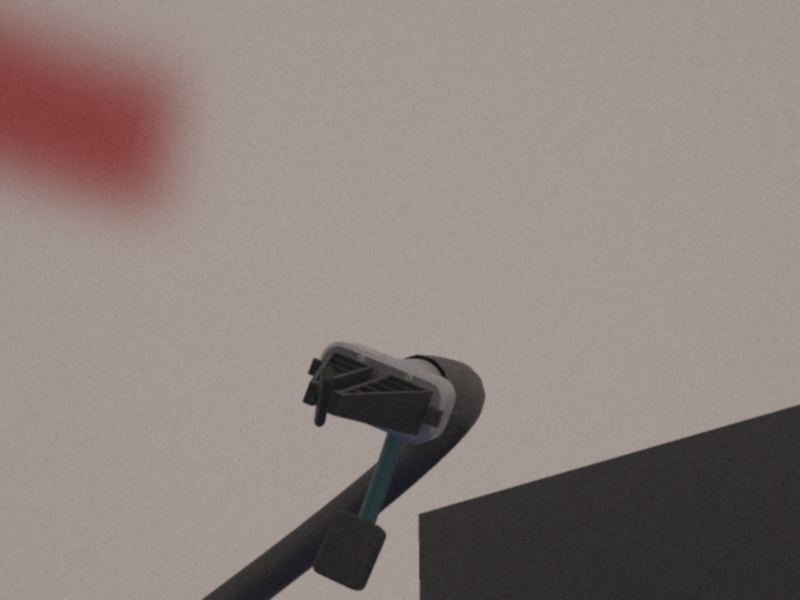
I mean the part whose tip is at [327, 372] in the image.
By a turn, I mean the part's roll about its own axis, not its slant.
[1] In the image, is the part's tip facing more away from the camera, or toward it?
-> toward
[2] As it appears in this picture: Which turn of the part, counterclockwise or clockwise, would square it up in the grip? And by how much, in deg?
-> 20.8° clockwise
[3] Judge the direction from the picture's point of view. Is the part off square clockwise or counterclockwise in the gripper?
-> counterclockwise
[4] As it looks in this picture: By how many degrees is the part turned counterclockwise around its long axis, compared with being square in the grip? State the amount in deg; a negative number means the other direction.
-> 20.8
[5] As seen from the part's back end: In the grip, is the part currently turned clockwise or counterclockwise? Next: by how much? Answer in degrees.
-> 20.8° clockwise
